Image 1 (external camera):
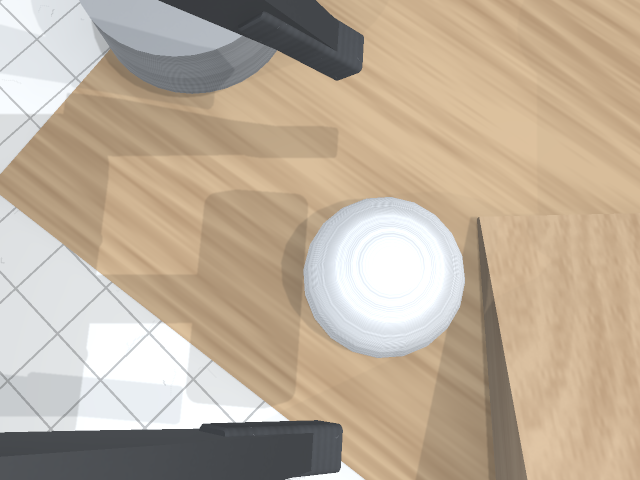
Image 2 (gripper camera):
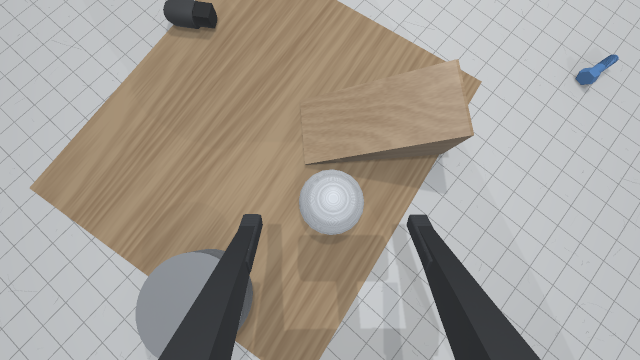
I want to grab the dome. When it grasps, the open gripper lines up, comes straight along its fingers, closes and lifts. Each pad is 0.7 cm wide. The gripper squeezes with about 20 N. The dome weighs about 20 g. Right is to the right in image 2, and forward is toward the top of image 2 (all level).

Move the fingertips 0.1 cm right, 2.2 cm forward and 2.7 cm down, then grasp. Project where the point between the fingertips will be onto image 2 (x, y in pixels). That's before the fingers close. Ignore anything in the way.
(334, 189)

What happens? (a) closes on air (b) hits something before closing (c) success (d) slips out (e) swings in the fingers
d

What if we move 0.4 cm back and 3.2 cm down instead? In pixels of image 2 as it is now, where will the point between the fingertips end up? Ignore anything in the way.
(332, 226)

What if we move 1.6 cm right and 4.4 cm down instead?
(352, 221)

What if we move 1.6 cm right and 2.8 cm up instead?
(374, 218)

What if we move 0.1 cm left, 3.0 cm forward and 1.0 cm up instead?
(333, 164)
